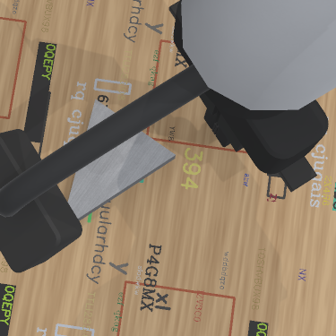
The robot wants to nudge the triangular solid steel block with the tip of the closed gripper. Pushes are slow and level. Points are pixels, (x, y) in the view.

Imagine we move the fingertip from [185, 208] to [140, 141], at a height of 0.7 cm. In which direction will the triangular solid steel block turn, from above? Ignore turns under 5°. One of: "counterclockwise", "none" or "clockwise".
counterclockwise
